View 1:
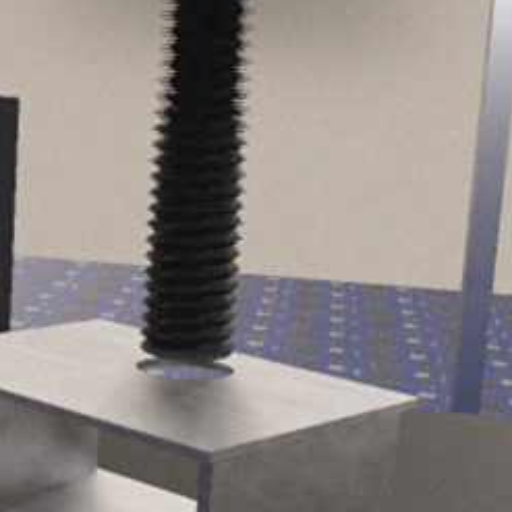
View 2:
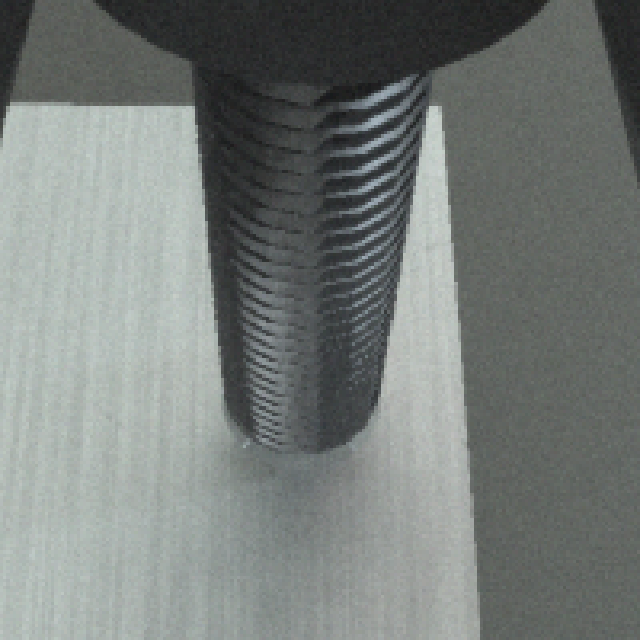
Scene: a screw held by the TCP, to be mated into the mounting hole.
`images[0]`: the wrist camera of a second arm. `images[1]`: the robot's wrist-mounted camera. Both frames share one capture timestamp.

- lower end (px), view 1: [186, 351]
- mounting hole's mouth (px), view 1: [185, 368]
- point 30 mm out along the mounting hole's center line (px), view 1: [194, 223]
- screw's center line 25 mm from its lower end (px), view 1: [194, 231]
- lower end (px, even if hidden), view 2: [302, 386]
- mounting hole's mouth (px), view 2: [301, 396]
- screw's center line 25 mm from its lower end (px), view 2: [304, 303]
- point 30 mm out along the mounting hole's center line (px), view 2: [305, 297]
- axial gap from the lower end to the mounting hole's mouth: 3 mm
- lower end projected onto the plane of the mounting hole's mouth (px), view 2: [301, 396]
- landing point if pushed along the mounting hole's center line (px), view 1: [185, 368]
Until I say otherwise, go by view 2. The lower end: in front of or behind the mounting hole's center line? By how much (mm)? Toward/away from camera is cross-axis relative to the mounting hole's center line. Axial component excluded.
0 mm
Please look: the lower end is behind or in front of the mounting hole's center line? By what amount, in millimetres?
0 mm
